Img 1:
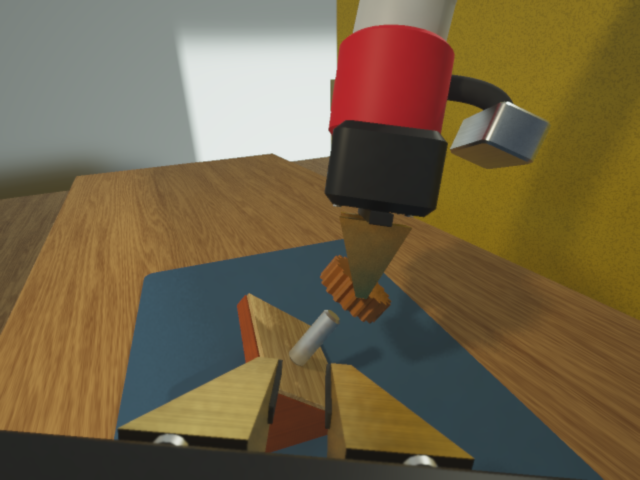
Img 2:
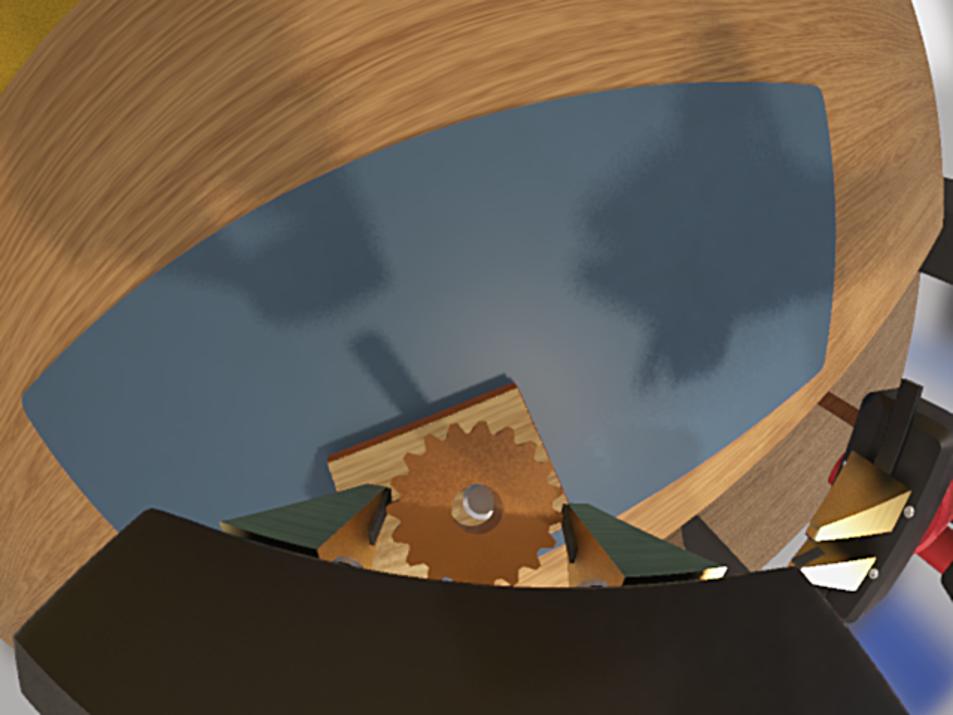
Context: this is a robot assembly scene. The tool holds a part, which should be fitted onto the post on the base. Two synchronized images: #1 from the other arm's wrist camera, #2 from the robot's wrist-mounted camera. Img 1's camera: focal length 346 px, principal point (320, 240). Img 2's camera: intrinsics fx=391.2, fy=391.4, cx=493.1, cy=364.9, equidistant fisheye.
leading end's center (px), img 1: (347, 296)
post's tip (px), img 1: (333, 314)
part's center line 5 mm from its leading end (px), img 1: (352, 291)
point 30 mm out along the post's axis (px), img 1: (363, 279)
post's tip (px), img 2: (482, 500)
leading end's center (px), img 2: (471, 503)
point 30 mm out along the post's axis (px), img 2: (483, 508)
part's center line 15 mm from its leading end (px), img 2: (477, 509)
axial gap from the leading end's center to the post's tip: 15 mm
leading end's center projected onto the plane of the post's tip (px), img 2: (472, 500)
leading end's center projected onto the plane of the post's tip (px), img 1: (333, 313)
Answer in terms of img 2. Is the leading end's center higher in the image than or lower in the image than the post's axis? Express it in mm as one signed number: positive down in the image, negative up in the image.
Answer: 0
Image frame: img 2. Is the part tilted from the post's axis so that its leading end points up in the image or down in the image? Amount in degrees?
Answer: up, 1 degree
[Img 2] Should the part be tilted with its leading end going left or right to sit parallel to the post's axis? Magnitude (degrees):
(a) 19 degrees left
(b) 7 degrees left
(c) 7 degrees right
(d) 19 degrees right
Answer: c
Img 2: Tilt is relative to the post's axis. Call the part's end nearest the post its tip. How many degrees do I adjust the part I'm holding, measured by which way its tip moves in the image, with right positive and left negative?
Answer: 7°
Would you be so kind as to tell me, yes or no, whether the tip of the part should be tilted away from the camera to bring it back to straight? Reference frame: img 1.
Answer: No
